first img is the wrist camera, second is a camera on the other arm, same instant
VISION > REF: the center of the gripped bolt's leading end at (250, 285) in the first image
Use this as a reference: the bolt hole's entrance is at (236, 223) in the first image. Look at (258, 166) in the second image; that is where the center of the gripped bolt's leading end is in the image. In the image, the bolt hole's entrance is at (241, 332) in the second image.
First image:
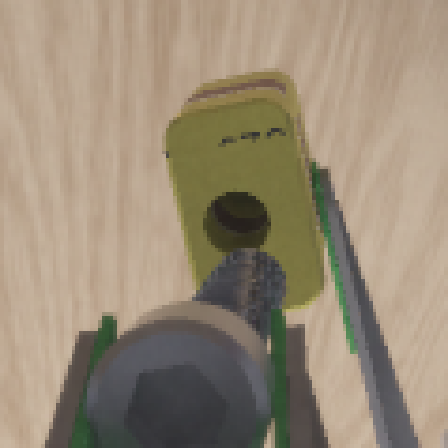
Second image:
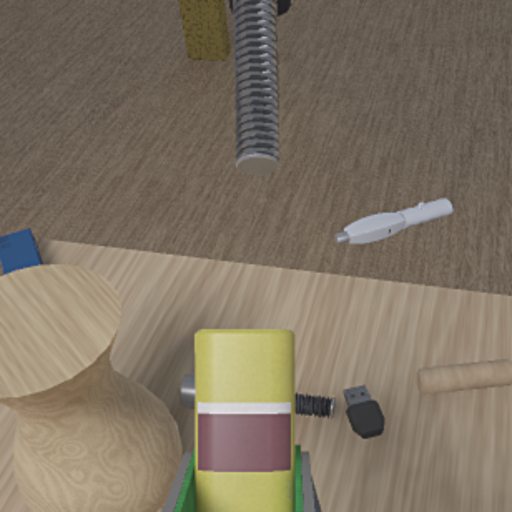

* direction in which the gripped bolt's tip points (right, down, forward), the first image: [0.07, -0.06, 1.00]
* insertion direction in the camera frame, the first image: [0.02, -0.15, 0.99]
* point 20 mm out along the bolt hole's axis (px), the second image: (241, 257)
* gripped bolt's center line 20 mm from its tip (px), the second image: (256, 93)
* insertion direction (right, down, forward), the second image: [0.00, 1.00, 0.02]
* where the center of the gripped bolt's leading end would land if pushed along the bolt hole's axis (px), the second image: (258, 332)
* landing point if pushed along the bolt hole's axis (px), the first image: (261, 225)
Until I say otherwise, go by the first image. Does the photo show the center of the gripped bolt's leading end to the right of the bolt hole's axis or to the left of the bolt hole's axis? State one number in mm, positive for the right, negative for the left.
+4.6
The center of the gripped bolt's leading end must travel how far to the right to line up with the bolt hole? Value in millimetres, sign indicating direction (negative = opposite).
-4.6
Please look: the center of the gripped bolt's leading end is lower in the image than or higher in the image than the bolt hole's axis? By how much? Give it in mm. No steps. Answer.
0.3 mm lower
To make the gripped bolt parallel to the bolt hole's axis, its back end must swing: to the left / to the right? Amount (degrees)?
2 degrees right
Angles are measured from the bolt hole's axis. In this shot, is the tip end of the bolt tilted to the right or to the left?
It's tilted to the right.
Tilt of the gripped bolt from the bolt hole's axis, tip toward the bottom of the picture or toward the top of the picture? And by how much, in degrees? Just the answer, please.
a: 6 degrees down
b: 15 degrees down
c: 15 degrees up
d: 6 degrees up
a
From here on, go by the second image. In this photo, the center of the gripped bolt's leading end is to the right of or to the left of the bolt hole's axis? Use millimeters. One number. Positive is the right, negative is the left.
+4.3
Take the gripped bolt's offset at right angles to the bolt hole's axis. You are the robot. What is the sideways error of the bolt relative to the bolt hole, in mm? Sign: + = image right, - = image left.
+4.3 mm
